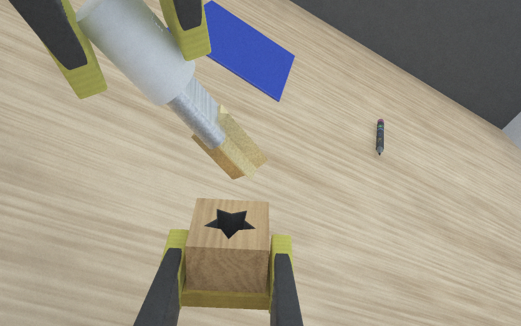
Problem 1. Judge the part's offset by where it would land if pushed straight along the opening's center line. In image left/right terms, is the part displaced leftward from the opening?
No
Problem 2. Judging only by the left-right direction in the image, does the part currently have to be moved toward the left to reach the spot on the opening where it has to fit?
Yes
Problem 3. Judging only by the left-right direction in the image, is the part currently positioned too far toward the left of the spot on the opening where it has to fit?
No
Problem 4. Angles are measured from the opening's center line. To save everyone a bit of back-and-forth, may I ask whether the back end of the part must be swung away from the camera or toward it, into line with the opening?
Away
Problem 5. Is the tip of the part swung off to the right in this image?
Yes.
